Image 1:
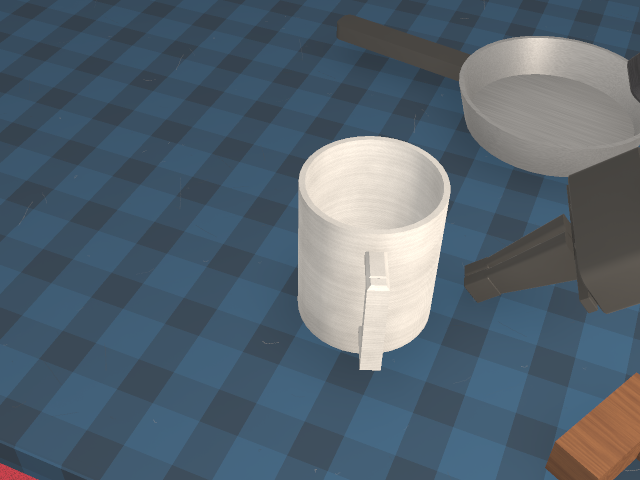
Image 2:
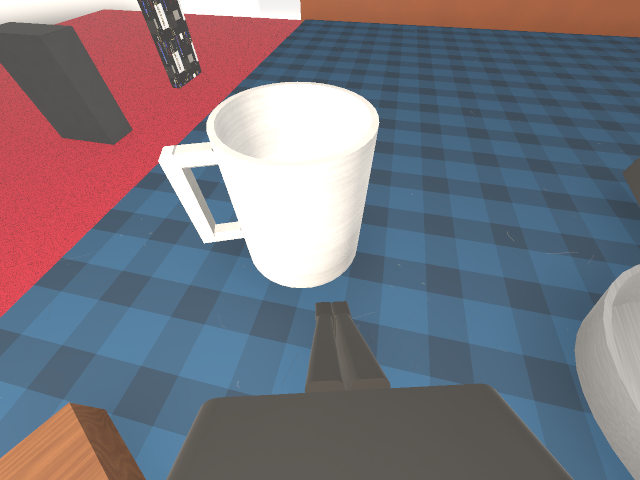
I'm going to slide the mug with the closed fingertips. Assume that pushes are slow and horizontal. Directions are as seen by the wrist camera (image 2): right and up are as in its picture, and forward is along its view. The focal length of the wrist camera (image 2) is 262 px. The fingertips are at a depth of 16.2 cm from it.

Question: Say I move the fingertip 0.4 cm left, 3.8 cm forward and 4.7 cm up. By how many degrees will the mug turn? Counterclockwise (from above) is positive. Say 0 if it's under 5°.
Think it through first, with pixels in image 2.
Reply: The push goes from (331, 314) to (324, 239).
In image 2, it goes mostly up.
The center of mass is at (291, 201). Projected to the push's height, it's at (295, 233).
The push's line passes right of the center of mass.
Pushing up, right of the center of mass, turns it counterclockwise.
Answer: 19
